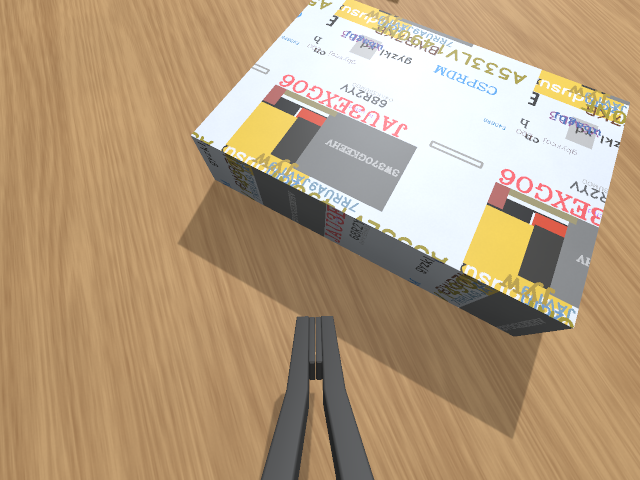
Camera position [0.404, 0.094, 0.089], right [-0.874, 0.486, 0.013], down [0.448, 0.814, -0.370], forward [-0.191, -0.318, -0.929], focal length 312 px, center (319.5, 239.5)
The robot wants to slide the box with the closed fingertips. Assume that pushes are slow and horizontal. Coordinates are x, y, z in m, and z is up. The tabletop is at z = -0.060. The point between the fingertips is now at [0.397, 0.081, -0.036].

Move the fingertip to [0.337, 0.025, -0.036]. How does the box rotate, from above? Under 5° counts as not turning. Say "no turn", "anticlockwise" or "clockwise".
clockwise
